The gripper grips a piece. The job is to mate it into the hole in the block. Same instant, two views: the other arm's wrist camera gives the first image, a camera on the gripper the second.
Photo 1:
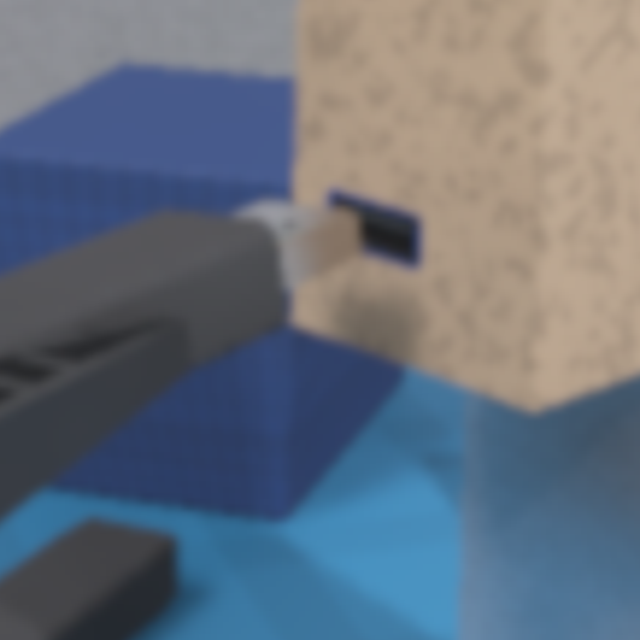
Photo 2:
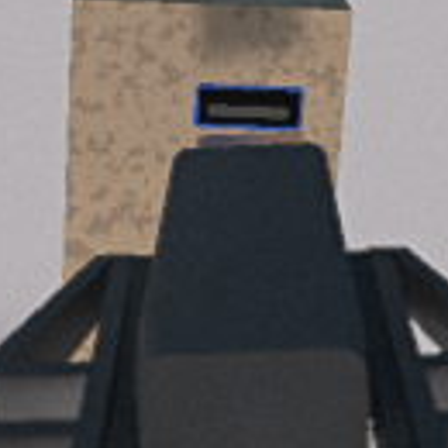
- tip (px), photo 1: (313, 228)
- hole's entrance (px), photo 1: (373, 228)
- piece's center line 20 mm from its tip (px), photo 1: (163, 293)
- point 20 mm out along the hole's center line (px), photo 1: (218, 270)
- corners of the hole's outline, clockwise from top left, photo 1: (331, 192), (418, 219), (417, 266), (330, 238)
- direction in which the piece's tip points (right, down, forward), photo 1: [0.63, -0.19, 0.76]
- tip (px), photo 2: (250, 151)
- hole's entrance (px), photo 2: (249, 107)
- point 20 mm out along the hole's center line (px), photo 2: (266, 182)
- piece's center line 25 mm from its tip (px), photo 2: (251, 245)
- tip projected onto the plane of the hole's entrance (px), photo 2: (244, 121)
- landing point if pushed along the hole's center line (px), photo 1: (377, 211)
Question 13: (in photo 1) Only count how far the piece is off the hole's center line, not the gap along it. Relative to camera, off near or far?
Near
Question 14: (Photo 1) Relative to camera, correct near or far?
Far
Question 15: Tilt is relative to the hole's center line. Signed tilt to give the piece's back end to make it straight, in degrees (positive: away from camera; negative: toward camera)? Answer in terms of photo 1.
+3°
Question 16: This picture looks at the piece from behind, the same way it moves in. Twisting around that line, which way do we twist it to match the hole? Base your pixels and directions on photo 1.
Clockwise.
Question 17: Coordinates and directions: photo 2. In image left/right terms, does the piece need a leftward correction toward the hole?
No
